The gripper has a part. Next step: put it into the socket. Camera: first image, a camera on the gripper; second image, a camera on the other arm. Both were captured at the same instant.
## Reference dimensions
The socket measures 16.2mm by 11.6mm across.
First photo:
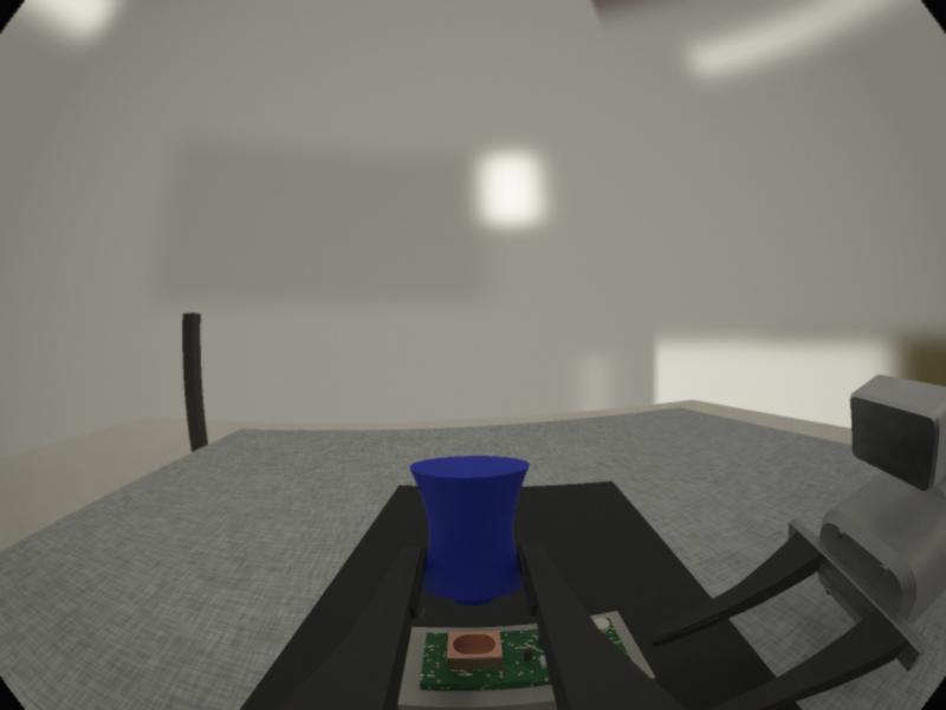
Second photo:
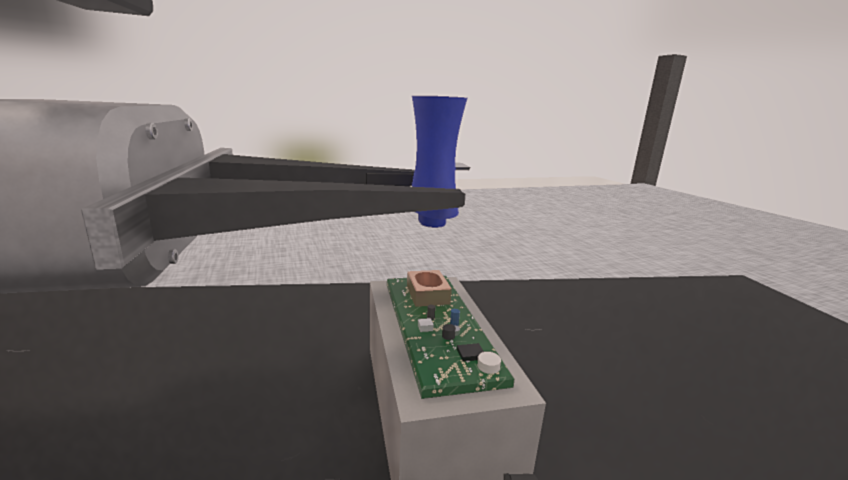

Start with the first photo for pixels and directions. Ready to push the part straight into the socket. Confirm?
Yes. It's lined up and straight, so slide it straight in.
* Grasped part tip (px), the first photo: (472, 596)
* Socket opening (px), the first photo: (474, 644)
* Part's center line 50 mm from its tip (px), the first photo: (469, 467)
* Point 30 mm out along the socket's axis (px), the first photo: (472, 589)
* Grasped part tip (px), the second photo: (431, 222)
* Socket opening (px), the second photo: (428, 279)
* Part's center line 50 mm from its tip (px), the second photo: (438, 97)
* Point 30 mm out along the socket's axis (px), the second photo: (432, 214)
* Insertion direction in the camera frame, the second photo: [-0.05, 0.94, 0.33]
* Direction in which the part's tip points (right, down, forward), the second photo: [-0.05, 0.94, 0.33]
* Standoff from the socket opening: 0.0265 m
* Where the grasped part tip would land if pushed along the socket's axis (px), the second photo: (428, 279)
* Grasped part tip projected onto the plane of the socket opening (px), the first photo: (474, 644)
